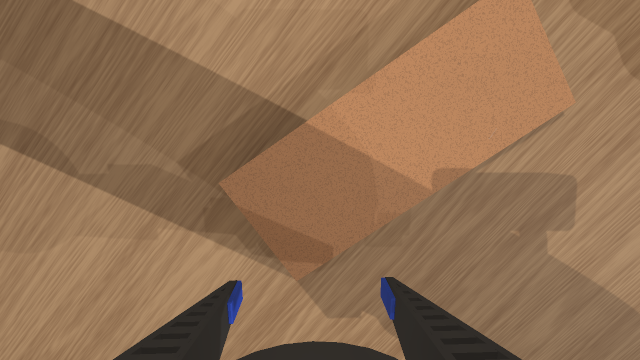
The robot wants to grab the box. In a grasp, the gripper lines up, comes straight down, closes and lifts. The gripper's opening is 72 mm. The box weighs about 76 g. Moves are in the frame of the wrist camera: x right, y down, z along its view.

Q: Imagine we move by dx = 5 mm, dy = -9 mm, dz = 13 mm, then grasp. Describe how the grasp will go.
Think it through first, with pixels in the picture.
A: Open fingertips: (258, 264) and (384, 261)
Their height above the table: 29 mm
Way in: clear.
Between the pads: nothing. They close 7 mm short of it.
Answer: The fingers miss it, and close on air.
